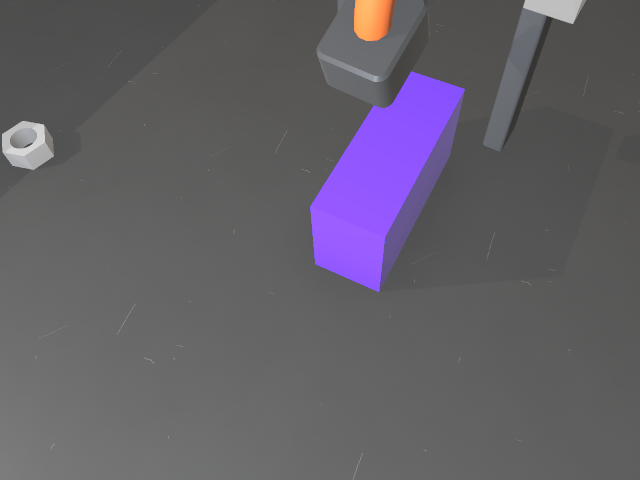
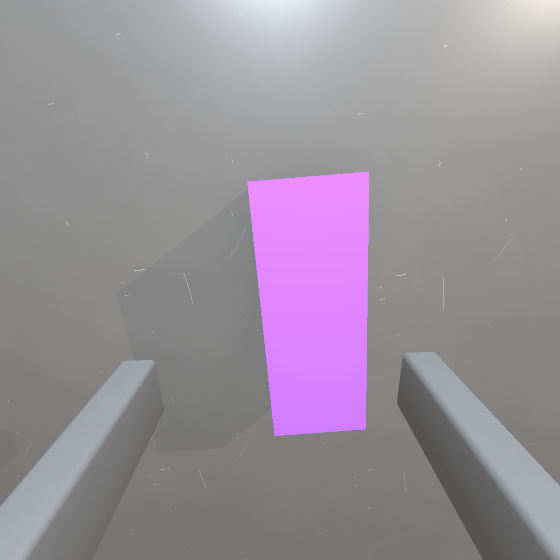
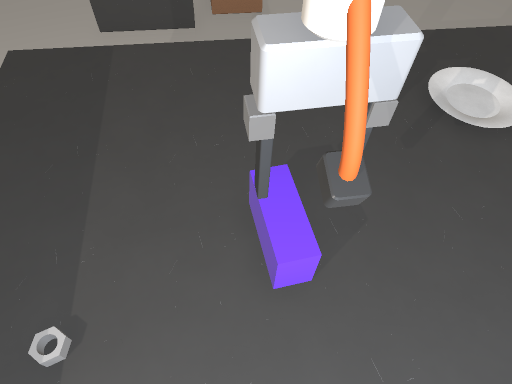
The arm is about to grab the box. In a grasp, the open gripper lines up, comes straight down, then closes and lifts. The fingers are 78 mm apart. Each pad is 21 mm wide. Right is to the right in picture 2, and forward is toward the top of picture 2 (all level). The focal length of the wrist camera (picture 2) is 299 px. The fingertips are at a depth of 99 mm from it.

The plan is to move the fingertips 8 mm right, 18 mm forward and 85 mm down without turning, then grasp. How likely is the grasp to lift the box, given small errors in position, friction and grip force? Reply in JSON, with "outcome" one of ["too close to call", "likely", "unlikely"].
{"outcome": "likely"}
